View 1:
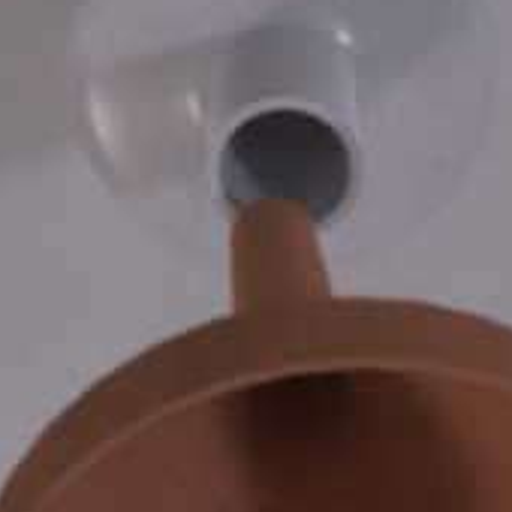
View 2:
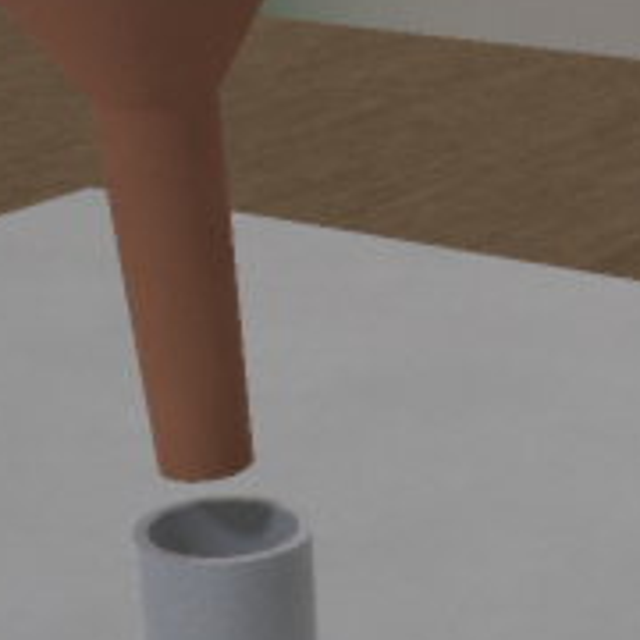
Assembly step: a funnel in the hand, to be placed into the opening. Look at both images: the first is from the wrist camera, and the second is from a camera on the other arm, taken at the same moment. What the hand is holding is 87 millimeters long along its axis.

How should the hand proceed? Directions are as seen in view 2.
Swing the funnel's tail end 4° right, pivoting on its tip. Shift the funnel 1.4 mm right and 6.7 mm toward the camera. Then slide it straight in.
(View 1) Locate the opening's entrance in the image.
x=284, y=170
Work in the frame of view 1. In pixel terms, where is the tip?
x=272, y=237
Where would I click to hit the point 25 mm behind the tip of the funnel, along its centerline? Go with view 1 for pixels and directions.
x=288, y=335
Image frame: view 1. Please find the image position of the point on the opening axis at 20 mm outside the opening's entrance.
x=285, y=238
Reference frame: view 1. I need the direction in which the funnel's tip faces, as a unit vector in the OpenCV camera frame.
[-0.05, -0.32, 0.94]
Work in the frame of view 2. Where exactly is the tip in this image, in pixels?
x=206, y=464
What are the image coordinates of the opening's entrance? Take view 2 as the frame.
x=223, y=528
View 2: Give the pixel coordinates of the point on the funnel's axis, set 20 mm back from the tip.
x=181, y=286
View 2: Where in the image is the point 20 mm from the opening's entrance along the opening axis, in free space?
x=211, y=347
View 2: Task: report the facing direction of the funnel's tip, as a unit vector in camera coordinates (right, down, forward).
[0.08, 0.89, 0.45]
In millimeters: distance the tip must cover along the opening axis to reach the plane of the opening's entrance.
4.8 mm
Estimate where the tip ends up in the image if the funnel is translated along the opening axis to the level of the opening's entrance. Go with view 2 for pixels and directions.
x=209, y=505
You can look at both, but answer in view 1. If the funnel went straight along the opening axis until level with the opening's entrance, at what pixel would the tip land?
x=272, y=221
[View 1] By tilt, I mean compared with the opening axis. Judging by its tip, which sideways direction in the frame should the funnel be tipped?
Right
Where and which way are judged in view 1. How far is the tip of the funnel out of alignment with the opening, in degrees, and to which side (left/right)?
4 degrees, left
